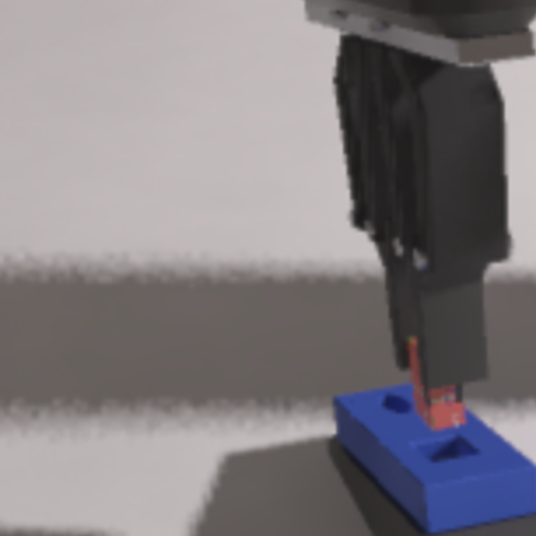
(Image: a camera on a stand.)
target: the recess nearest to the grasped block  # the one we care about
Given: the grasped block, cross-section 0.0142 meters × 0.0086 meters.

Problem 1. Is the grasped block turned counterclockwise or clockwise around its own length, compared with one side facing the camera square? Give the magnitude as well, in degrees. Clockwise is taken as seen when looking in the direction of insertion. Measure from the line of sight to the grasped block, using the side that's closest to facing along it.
Can't tell exactly from this view: probably between 5° counterclockwise and 35° counterclockwise. A closer look or another angle would help.
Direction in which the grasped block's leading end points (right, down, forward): [0.07, 0.90, 0.42]
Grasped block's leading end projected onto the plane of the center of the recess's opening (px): (443, 450)
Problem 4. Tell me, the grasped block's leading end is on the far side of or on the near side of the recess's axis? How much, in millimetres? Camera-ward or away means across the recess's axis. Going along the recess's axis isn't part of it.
Can't tell exactly from this view: somewhere between 11 mm to the near side and 1 mm to the far side. I'd look again from closer, or from another side.
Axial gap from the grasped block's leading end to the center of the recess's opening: 9 mm
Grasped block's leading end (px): (440, 418)
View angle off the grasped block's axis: 68°
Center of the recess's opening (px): (444, 447)
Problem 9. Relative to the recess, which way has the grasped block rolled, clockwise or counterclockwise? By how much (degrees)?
Can't tell exactly from this view: probably between 4° clockwise and 26° counterclockwise. A closer look or another angle would help.
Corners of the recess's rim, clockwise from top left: (413, 442), (455, 434), (477, 452), (433, 461)
